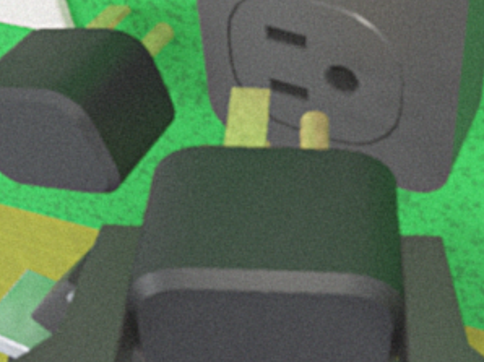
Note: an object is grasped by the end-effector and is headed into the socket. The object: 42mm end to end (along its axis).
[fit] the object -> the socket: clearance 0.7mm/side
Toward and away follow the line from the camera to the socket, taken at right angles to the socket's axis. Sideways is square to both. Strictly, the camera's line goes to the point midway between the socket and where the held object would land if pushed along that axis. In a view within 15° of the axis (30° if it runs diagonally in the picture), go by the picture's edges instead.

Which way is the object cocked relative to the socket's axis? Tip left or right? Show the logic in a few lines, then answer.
Tip at (281, 117)
30 mm back along its center line: (270, 265)
If it were straight, that would be at (191, 247)
The difference has a component of 75.0 px right
At about 6.81 px/mm, that's 75.0 / 6.81 = 11.0 mm
Its tail end leans asin(11.0 / 30) = 22° that way, so its tip points left
=> Left

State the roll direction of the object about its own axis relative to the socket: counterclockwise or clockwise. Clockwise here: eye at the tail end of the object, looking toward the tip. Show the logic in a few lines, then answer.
Across its tip, its midline runs from (234, 116) to (328, 119)
Matched to the socket, that would run from (234, 118) to (328, 117)
So it's rolled about 3° clockwise
=> Clockwise

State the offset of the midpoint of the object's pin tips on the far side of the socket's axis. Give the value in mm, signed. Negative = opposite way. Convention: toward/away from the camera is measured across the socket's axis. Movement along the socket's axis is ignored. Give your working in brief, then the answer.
Tip at (281, 117), socket at (312, 71)
Gap along the axis ≈ 13.1 mm
Pushed straight in, it lands at (312, 72)
Its miss has a component of 0.5 px to the far side
Scale that way ≈ 3.71 px/mm
Offset = 0.5 / 3.71 = 0.1 mm
=> +0.1
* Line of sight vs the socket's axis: 47°
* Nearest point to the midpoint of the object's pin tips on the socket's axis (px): (281, 116)
